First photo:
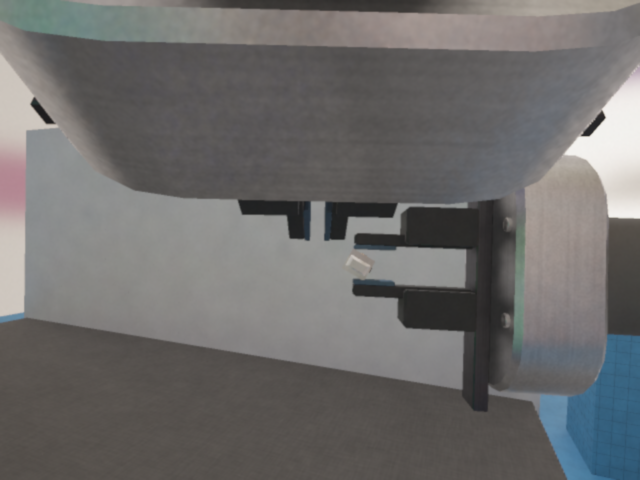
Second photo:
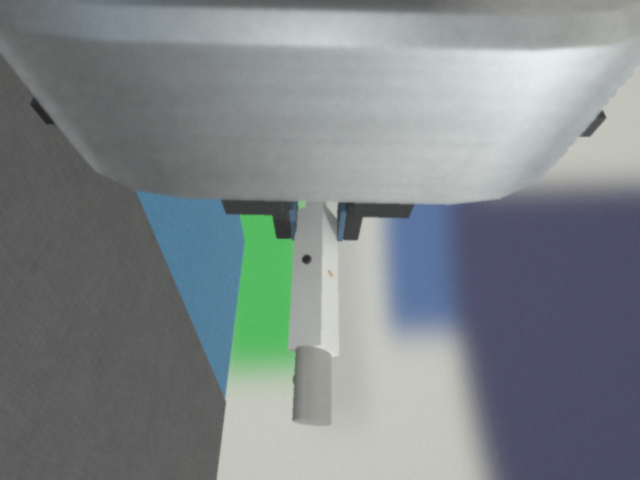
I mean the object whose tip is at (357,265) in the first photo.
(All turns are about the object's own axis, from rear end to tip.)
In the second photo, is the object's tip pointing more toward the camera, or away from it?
Away
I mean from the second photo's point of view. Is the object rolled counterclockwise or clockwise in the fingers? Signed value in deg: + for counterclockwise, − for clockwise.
28
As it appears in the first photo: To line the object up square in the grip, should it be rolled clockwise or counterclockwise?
Counterclockwise
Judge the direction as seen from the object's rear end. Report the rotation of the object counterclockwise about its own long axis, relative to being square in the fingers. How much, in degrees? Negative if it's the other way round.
28
